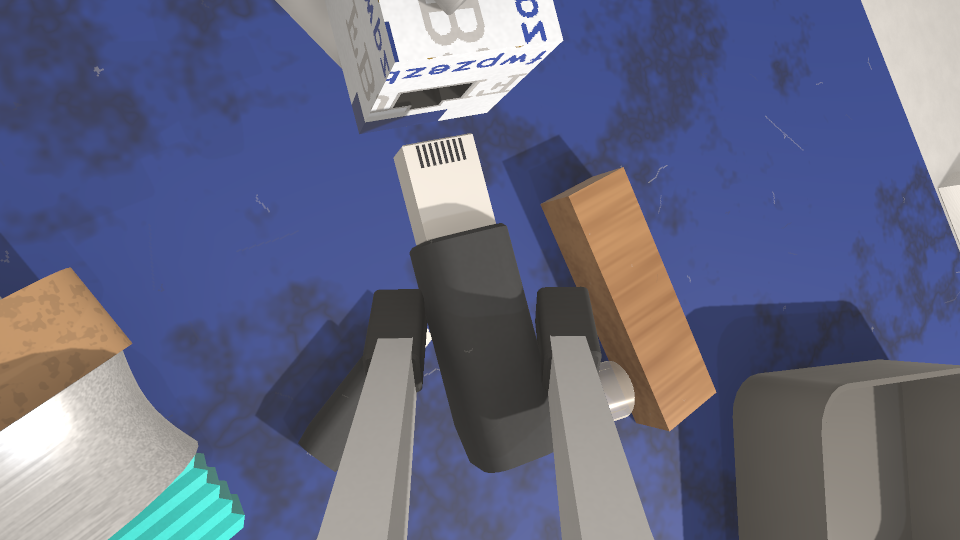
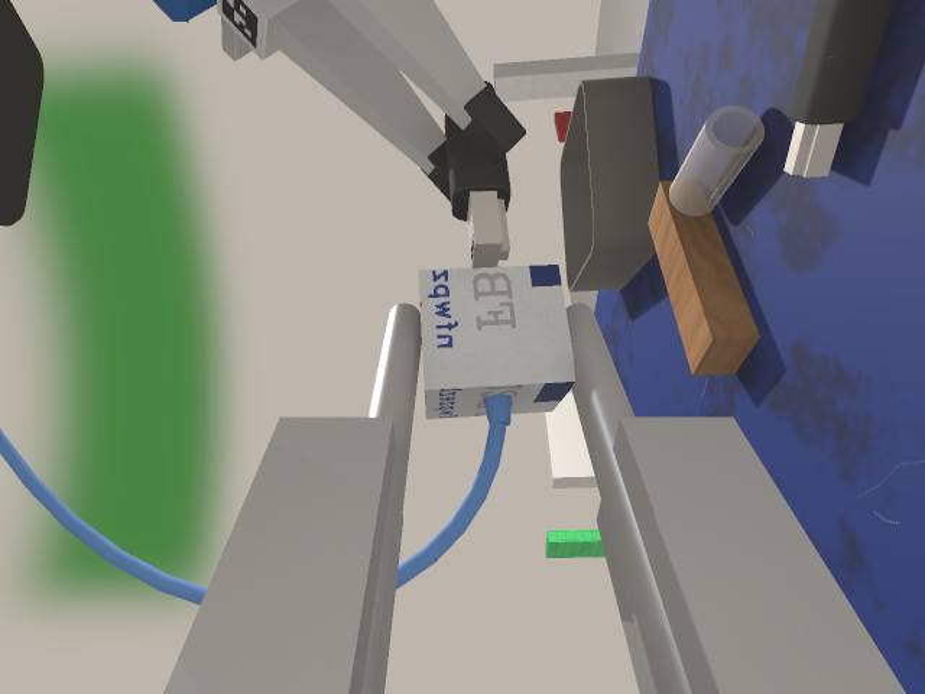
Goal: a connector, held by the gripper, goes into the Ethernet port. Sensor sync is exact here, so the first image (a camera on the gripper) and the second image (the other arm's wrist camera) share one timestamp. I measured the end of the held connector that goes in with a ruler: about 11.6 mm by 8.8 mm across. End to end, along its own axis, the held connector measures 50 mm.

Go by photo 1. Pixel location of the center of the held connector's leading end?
(432, 144)

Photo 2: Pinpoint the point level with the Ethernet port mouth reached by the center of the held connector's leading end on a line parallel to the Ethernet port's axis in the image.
(489, 283)

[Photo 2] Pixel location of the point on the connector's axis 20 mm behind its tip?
(479, 189)

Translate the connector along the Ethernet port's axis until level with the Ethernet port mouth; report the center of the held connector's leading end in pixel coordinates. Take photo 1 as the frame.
(420, 98)

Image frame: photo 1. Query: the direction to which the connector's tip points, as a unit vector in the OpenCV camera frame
[-0.25, -0.97, 0.00]

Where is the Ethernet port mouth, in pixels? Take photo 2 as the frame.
(485, 287)

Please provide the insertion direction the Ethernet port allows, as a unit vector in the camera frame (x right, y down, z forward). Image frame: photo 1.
[-0.25, -0.97, 0.00]

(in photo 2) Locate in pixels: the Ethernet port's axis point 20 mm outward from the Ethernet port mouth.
(478, 217)

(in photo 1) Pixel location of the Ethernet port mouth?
(432, 95)

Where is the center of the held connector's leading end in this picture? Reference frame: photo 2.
(486, 256)

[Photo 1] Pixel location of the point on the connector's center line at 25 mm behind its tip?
(472, 297)

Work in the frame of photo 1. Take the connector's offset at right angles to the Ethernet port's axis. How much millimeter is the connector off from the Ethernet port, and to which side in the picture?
2.0 mm to the left

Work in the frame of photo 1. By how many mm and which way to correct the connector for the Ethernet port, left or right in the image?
2.0 mm right

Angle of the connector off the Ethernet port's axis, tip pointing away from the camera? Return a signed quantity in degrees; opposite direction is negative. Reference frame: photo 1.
0

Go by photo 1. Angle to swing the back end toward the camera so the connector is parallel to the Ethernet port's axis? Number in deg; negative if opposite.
0

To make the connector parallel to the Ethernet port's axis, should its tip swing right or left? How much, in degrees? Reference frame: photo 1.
0 degrees
